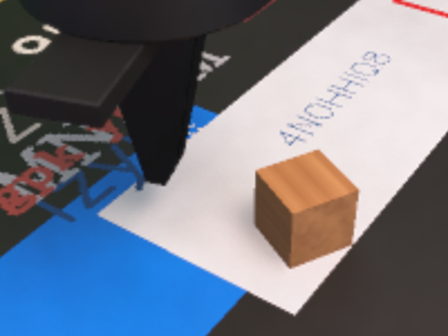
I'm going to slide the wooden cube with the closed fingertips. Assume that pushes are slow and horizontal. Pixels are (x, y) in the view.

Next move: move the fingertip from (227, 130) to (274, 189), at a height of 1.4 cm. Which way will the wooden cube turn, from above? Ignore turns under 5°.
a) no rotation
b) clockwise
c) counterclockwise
c
